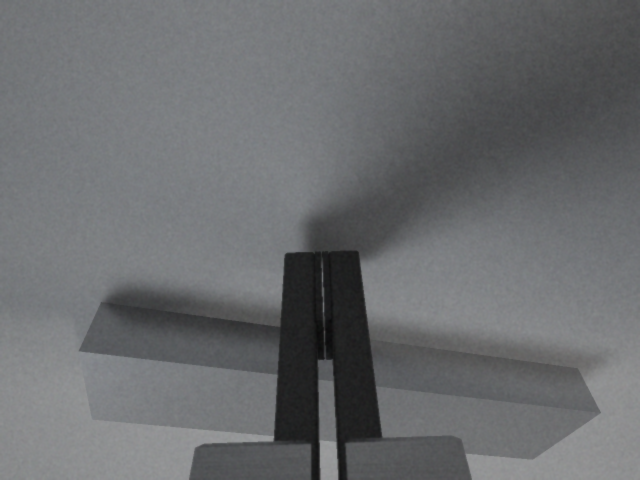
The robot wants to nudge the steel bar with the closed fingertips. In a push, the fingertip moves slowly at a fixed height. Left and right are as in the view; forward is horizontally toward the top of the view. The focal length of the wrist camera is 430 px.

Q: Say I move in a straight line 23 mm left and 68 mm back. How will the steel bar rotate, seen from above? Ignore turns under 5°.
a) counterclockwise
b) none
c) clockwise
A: a

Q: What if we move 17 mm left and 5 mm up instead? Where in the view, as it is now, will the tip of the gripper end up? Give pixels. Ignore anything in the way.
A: (249, 290)
